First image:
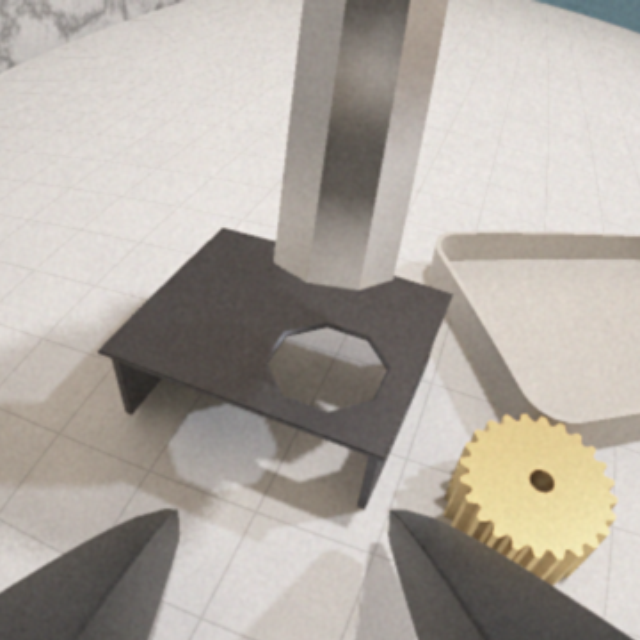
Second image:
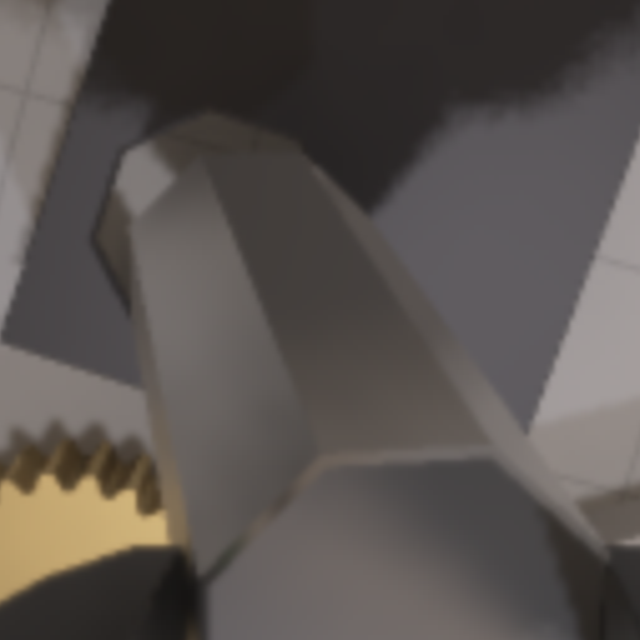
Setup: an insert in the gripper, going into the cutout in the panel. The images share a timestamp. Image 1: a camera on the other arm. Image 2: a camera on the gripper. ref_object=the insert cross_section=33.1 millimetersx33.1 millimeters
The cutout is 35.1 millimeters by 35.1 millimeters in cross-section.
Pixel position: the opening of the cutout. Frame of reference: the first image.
(327, 363)
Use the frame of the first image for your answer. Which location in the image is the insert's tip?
(333, 262)
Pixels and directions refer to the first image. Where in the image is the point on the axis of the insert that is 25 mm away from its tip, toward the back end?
(347, 179)
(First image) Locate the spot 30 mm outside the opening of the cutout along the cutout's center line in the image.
(336, 287)
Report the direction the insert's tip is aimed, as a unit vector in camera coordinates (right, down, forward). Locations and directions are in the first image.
[-0.11, 0.76, 0.64]
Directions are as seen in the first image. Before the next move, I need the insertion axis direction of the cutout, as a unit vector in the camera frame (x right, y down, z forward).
[-0.03, 0.65, 0.76]
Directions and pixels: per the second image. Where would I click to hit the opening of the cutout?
(217, 233)
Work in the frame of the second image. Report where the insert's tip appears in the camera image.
(251, 268)
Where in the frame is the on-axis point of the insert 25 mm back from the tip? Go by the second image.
(271, 318)
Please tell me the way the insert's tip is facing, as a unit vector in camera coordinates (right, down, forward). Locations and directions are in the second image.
[-0.18, -0.23, 0.96]
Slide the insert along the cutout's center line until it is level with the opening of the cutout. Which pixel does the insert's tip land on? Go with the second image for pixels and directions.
(266, 226)
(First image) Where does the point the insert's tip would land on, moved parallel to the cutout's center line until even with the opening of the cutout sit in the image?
(325, 346)
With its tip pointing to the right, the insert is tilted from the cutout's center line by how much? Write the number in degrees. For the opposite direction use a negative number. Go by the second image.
-10
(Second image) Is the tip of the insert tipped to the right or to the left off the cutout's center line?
Left
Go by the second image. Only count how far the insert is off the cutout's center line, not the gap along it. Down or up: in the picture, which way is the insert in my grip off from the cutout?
up
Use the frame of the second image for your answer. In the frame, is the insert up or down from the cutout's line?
It's up from the line in the frame.
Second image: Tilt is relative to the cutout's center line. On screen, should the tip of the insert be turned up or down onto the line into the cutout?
down
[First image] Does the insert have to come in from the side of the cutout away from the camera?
Yes
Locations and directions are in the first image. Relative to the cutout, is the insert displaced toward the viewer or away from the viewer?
Away from the viewer
